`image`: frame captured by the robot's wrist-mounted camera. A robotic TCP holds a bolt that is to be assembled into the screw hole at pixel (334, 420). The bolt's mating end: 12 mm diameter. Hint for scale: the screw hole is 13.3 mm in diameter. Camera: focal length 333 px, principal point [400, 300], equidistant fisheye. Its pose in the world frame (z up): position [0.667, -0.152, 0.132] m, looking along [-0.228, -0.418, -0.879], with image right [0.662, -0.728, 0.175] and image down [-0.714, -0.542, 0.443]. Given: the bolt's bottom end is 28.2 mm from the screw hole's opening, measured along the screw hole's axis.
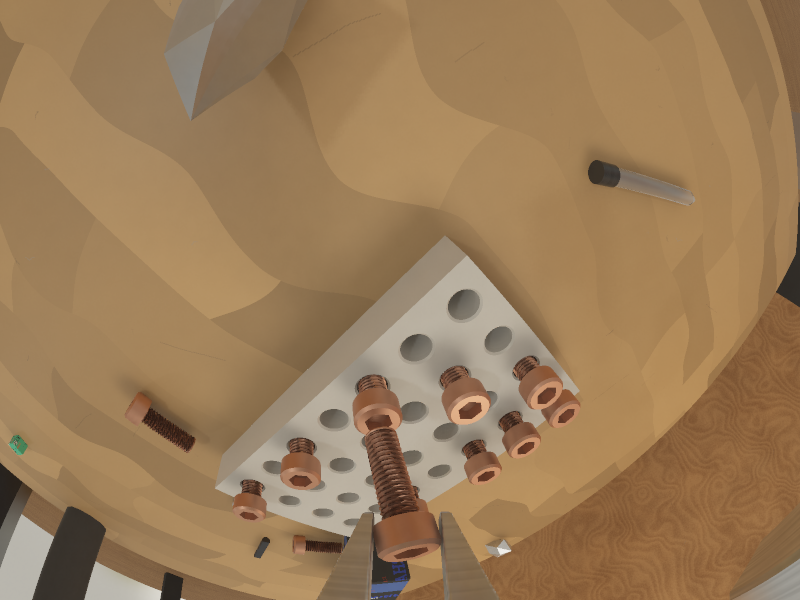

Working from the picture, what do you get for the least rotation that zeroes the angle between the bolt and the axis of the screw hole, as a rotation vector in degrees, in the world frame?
[-5, 1, 0]
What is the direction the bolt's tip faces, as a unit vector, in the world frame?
[0.02, 0.09, -1.00]
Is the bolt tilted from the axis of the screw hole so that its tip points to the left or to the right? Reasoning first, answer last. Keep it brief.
Tip at [380, 435]
30 mm back along its center line: [399, 511]
If it were straight, that would be at [394, 509]
The difference has a component of 5.6 px to the right
At about 3.36 px/mm, that's 5.6 / 3.36 = 1.7 mm
Its back end leans asin(1.7 / 30) = 3° that way, so its tip points to the left
Final answer: left
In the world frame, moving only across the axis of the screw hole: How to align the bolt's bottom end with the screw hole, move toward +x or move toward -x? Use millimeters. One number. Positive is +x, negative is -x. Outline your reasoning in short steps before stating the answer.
Move to the right ≈ -17.7 mm, along [0.66, -0.75, 0.00]
Move away from the viewer ≈ 20.0 mm, along [-0.75, -0.66, 0.00]
x: -17.7 × 0.66 + 20.0 × -0.75 = -26.7 mm
Final answer: -26.7
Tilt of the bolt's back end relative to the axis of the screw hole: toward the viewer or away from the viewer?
away
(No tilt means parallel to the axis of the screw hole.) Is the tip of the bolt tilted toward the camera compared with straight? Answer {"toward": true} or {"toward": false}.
{"toward": true}
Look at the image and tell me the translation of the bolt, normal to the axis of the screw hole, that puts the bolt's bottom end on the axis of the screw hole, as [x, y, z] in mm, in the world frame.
[-26.7, 0.2, 0.0]
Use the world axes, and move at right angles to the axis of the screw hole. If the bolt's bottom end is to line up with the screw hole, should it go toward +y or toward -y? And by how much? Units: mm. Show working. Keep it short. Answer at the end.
Move to the right ≈ -17.7 mm, along [0.66, -0.75, 0.00]
Move away from the viewer ≈ 20.0 mm, along [-0.75, -0.66, 0.00]
y: -17.7 × -0.75 + 20.0 × -0.66 = 0.1 mm
Final answer: 0.1 mm +y
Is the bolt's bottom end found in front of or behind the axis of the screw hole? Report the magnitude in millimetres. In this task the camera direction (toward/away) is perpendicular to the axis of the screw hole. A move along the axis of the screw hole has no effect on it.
20.0 mm in front
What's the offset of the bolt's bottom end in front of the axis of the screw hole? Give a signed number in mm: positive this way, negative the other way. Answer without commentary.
20.0
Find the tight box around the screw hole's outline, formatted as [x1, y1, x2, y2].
[319, 410, 348, 430]
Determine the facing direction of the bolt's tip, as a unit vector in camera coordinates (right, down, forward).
[-0.23, -0.51, 0.83]
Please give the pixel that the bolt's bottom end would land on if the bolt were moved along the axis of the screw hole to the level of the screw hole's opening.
[371, 384]
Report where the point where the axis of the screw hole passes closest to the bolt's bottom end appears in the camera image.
[336, 471]
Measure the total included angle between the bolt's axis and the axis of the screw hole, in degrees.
6
